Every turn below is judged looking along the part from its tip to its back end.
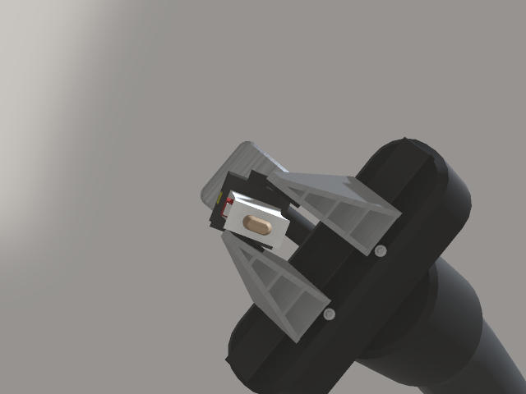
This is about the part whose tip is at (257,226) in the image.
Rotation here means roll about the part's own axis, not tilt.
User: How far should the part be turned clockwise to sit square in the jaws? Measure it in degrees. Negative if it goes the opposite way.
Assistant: 17
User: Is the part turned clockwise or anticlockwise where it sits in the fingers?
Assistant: anticlockwise
